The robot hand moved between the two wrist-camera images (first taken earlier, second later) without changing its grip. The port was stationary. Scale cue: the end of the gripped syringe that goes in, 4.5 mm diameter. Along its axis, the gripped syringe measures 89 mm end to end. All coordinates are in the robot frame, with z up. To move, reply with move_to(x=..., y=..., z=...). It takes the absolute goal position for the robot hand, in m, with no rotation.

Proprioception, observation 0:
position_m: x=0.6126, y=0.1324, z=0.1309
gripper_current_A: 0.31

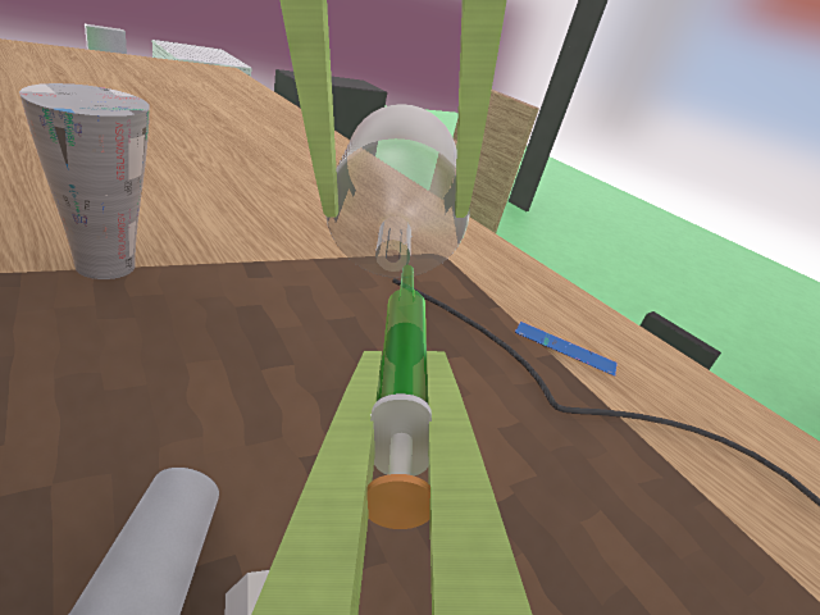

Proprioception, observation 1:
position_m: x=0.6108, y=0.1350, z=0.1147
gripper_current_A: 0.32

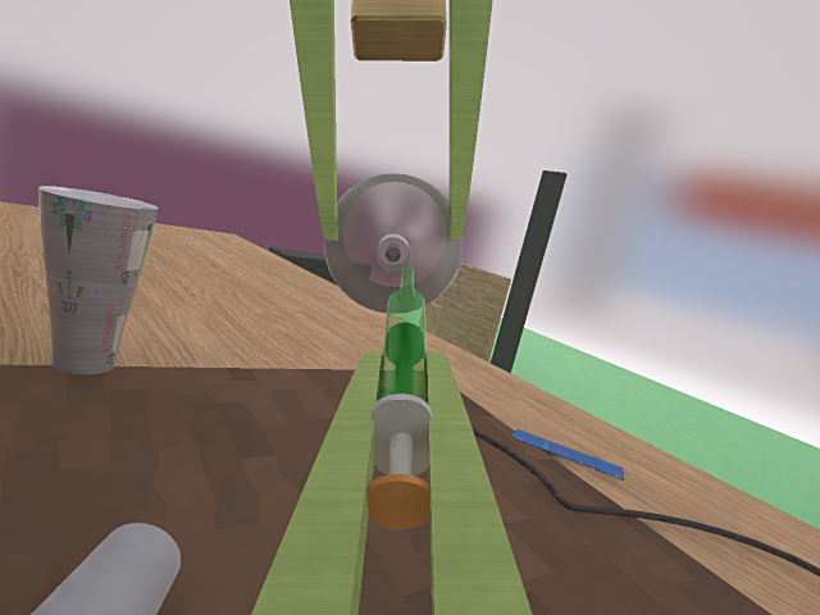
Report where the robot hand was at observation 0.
x=0.6126, y=0.1324, z=0.1309
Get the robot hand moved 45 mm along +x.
move_to(x=0.6558, y=0.1350, z=0.1147)
